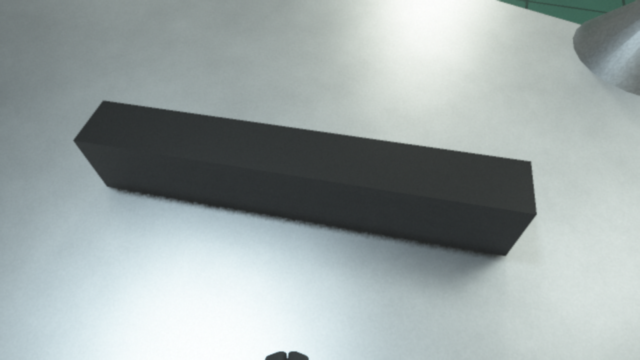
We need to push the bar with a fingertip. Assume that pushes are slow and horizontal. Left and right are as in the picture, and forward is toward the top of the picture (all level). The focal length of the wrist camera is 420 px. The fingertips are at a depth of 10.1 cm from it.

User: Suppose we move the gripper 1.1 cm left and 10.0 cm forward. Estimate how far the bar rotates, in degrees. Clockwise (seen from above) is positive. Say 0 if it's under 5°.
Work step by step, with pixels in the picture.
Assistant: The push goes from (287, 358) to (271, 82).
In the picture, it goes mostly up.
The center of mass is at (296, 175). Projected to the push's height, it's at (297, 182).
The push's line passes left of the center of mass.
Pushing up, left of the center of mass, turns it clockwise.
Answer: 32
